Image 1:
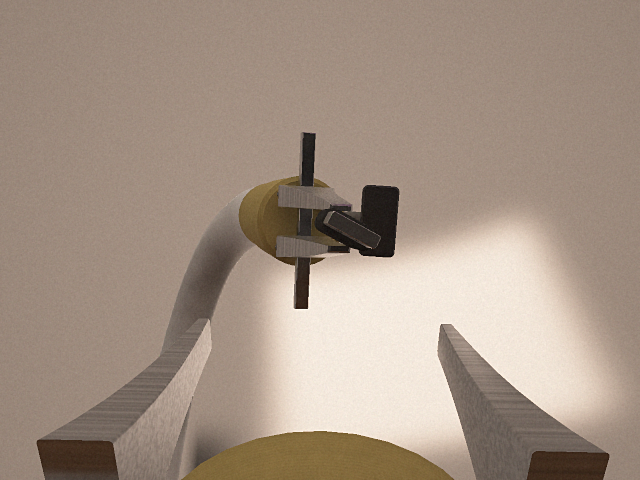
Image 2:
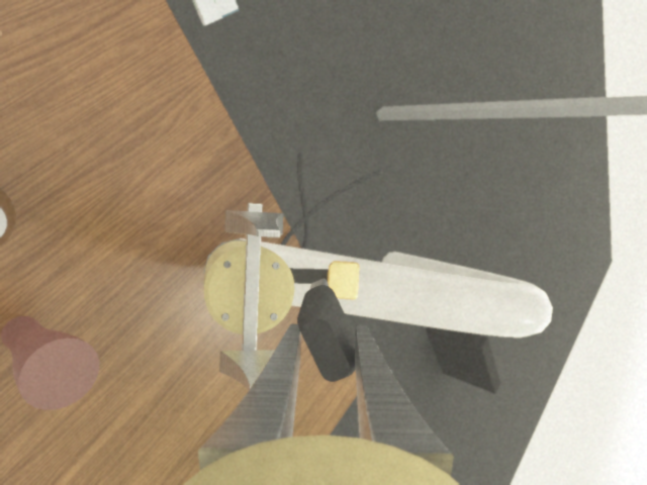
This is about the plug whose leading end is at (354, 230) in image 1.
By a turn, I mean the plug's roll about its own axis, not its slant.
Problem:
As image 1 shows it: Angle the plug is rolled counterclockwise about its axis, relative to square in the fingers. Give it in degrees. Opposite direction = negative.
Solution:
-26

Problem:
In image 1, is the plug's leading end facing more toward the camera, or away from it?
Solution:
toward
